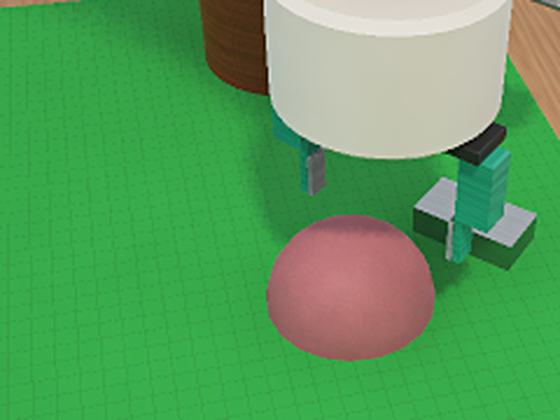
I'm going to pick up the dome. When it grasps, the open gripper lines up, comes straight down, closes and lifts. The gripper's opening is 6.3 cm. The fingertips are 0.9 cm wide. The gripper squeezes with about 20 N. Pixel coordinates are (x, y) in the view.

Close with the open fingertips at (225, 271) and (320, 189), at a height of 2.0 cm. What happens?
The fingers miss it, and close on air.
